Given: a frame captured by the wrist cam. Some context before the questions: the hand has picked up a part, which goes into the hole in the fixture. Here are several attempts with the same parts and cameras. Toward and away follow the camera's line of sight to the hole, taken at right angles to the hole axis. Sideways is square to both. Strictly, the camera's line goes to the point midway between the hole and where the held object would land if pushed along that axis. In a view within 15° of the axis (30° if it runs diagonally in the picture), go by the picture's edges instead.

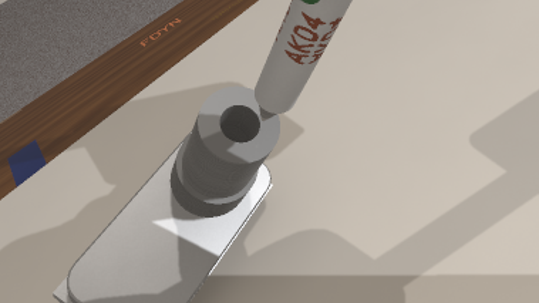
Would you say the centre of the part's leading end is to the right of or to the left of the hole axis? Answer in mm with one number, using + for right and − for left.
5.7
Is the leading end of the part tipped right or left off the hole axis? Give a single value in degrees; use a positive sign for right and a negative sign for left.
2.8
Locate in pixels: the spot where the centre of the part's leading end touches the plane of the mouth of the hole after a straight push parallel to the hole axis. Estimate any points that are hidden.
(255, 132)

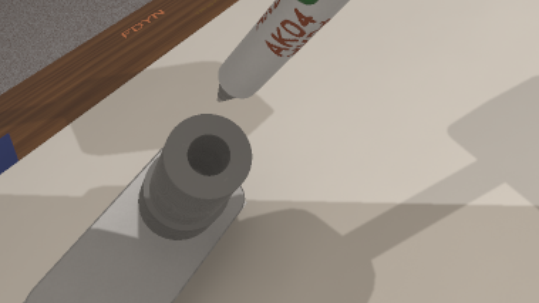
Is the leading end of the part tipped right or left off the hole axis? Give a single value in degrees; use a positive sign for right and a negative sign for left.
-6.8
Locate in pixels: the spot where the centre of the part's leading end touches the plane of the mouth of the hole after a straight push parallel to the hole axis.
(212, 112)

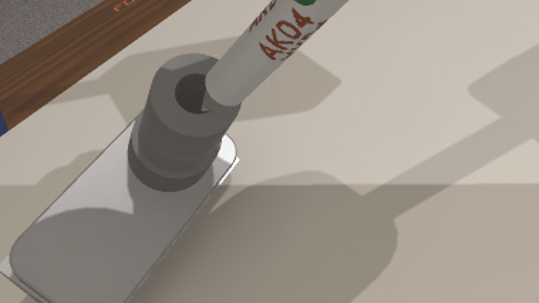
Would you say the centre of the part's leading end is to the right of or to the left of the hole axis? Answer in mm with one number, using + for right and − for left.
3.6
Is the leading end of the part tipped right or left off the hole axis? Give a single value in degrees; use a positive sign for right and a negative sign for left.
-9.6
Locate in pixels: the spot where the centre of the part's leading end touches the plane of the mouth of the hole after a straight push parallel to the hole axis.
(203, 110)
